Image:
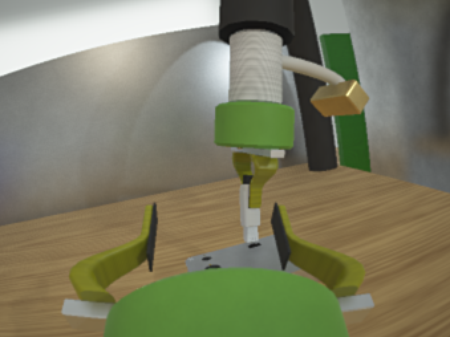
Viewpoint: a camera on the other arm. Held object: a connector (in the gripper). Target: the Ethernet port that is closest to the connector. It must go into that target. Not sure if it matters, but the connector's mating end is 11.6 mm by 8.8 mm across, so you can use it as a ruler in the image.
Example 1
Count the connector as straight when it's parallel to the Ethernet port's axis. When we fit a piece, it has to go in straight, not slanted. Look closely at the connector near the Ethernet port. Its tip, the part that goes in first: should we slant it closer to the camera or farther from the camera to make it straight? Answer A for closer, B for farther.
B
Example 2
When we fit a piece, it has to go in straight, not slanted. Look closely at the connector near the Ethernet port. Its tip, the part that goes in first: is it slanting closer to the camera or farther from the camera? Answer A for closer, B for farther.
A
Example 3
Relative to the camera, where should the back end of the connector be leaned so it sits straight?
Toward the camera
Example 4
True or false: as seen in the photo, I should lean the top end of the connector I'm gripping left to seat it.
True
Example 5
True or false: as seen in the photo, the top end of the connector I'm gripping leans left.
False
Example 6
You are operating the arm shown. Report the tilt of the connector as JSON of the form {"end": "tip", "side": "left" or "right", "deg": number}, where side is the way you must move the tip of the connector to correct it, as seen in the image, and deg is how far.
{"end": "tip", "side": "right", "deg": 6.5}
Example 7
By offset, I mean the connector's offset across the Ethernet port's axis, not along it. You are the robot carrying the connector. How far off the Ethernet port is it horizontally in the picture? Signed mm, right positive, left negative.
-3 mm
